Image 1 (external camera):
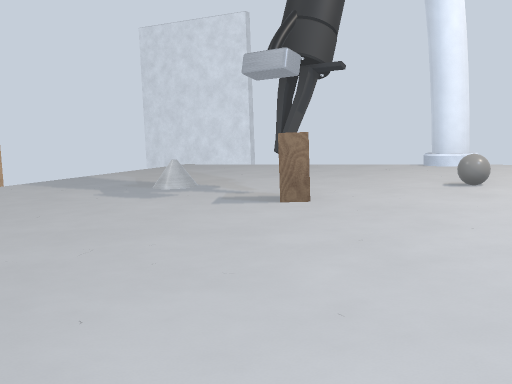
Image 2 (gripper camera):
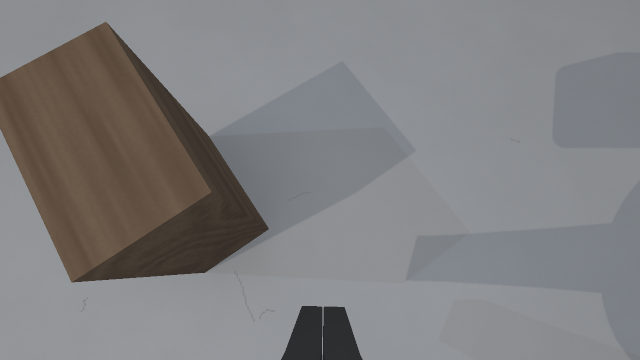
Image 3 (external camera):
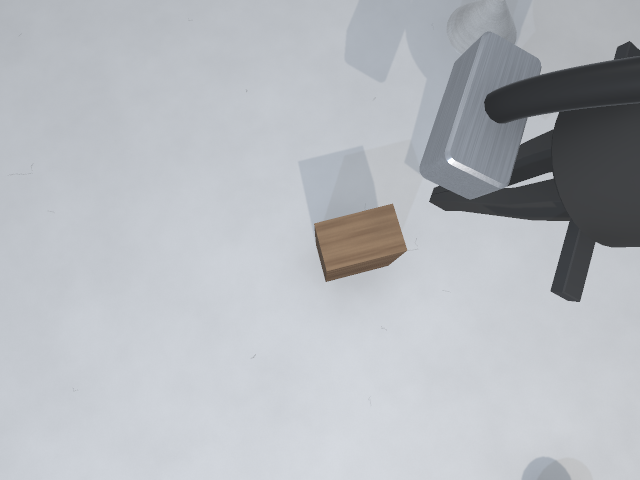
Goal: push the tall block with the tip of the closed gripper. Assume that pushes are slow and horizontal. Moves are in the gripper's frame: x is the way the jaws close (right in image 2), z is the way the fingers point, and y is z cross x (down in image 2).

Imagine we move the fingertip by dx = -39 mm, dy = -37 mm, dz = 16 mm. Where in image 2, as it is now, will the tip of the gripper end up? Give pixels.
[186, 174]

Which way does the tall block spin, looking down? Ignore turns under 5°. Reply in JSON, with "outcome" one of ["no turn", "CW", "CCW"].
{"outcome": "CCW"}

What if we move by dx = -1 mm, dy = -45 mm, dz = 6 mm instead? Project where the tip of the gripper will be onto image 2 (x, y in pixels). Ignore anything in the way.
[320, 153]

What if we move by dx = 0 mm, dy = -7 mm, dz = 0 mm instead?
[323, 309]

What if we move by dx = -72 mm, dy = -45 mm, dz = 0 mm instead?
[16, 147]

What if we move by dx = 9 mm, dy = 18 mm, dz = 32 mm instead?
[348, 325]

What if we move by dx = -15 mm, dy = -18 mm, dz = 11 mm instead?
[269, 248]

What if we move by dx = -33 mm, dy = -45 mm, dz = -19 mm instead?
[129, 157]

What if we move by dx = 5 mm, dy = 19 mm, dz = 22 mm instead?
[338, 346]
